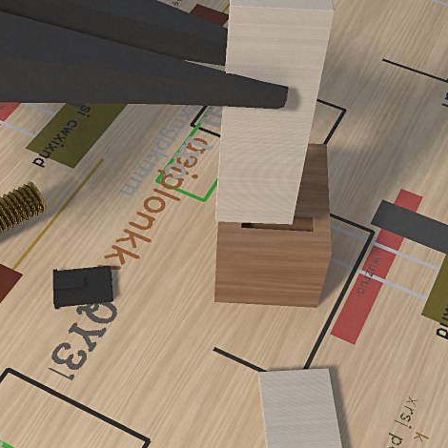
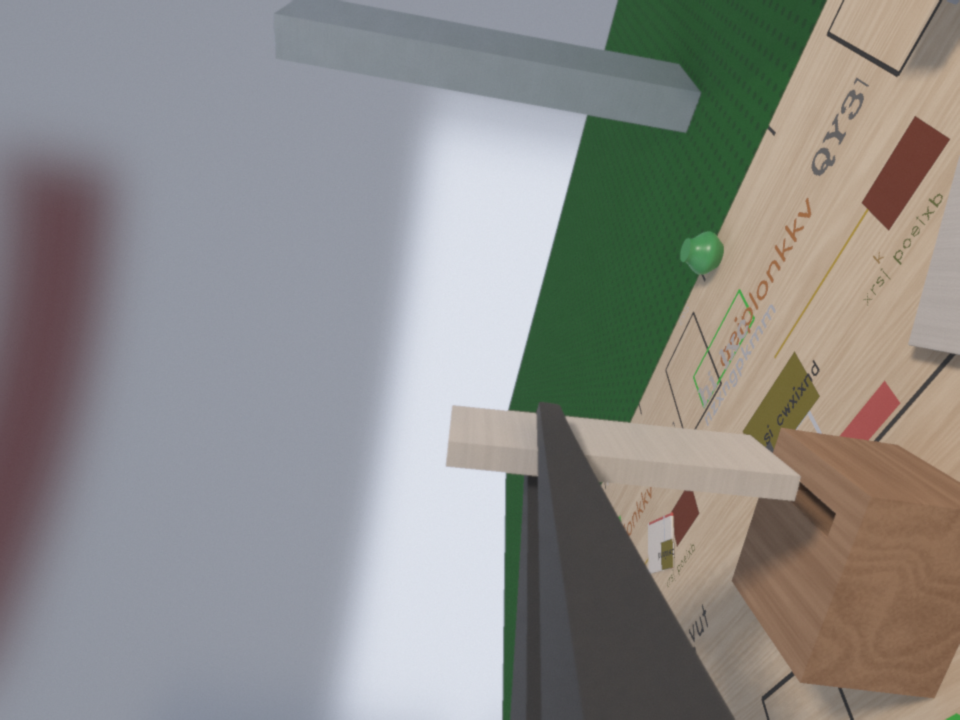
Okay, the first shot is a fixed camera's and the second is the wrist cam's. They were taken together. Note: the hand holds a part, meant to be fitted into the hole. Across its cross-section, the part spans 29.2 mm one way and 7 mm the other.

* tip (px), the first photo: (253, 216)
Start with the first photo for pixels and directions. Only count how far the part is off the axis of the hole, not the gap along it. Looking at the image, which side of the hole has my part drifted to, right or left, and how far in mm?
Left, 9.8 mm
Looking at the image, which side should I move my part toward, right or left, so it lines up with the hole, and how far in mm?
Right, 9.8 mm
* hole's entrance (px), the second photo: (802, 499)
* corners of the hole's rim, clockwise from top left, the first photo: (242, 213), (313, 217), (313, 231), (241, 227)
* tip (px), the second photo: (771, 465)
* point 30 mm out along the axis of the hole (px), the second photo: (709, 486)
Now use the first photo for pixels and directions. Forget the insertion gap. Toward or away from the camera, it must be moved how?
Away from the camera
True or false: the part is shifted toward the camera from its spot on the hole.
True
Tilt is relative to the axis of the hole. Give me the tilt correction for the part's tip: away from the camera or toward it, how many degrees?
Away from the camera, 3°
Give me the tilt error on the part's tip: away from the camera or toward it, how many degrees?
Toward the camera, 3°
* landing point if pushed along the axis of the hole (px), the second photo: (839, 475)
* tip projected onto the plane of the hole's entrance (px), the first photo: (250, 247)
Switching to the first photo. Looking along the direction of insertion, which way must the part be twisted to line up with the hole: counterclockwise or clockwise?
clockwise
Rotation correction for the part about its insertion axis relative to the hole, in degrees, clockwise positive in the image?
+2
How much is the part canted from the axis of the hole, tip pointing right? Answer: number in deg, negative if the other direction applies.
-1
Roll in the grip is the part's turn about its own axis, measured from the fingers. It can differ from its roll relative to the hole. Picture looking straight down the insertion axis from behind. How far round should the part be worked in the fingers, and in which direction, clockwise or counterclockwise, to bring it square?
16° clockwise
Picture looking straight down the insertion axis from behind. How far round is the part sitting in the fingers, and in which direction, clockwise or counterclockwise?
16° counterclockwise
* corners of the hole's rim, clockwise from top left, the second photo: (782, 466), (835, 513), (826, 536), (775, 486)
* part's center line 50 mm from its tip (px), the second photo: (596, 448)
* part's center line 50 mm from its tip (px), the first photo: (267, 115)
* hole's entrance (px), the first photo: (277, 222)
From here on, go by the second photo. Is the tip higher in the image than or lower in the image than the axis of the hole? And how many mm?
higher, 8.5 mm
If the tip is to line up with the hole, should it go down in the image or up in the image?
down
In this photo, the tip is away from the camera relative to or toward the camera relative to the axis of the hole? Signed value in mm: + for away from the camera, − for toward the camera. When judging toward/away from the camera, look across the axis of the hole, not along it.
-15.8
